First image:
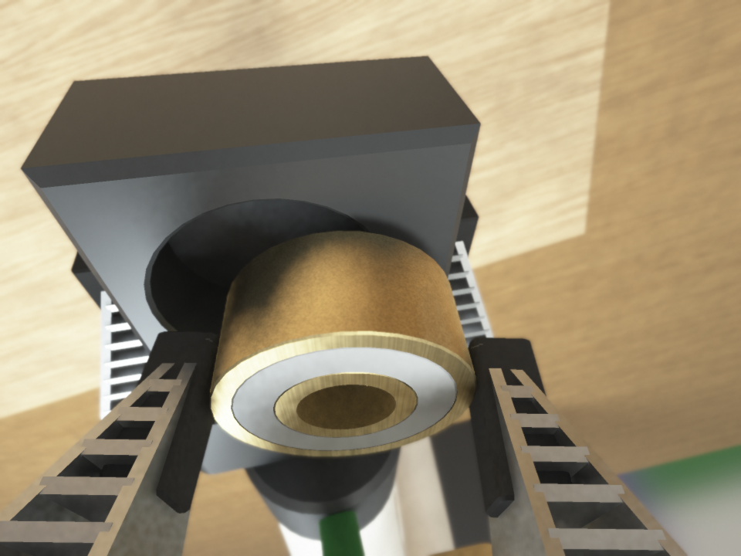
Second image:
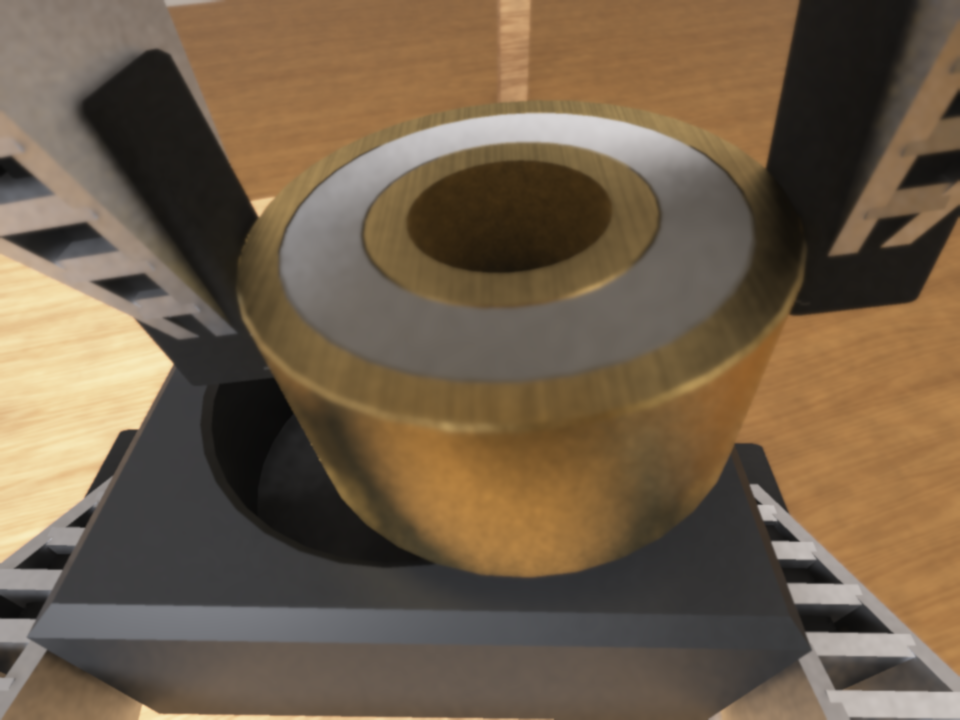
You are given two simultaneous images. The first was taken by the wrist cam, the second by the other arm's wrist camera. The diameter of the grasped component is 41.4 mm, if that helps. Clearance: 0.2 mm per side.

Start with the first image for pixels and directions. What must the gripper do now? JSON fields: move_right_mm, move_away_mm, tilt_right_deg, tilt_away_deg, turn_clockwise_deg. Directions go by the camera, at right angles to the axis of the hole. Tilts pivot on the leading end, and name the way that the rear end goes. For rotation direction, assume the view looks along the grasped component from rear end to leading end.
{"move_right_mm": -11.6, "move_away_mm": -3.2, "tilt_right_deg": 7, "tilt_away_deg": 0, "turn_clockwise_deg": 0}
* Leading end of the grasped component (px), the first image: (342, 314)
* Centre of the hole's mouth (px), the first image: (275, 294)
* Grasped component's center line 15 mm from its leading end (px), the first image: (345, 386)
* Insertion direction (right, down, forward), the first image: [-0.21, -0.72, 0.66]
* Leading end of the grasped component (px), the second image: (518, 373)
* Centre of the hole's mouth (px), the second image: (409, 375)
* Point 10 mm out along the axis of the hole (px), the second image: (403, 306)
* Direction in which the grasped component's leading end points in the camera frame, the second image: [0.09, 0.68, 0.72]
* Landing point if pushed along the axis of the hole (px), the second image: (514, 400)
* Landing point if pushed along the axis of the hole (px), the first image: (338, 296)
